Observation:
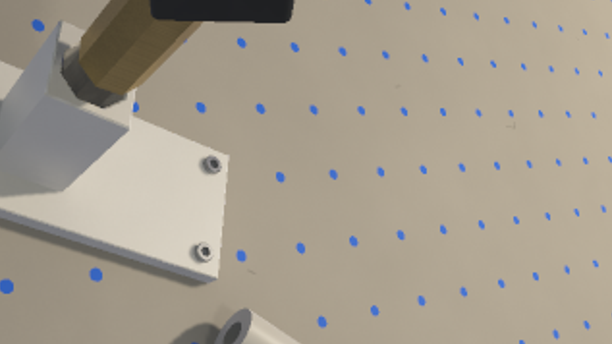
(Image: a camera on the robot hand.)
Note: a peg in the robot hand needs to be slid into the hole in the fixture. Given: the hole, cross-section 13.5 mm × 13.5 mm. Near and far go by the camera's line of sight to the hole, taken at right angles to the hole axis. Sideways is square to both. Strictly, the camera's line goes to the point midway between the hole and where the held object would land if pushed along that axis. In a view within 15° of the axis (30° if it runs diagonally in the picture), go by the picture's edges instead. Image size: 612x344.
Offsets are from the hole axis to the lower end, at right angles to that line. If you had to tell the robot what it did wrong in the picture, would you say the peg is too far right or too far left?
I'd say it's too far right.

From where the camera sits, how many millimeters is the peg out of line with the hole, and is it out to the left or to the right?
0.7 mm, to the right

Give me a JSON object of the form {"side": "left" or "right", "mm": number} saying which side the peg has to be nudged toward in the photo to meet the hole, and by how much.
{"side": "left", "mm": 0.7}
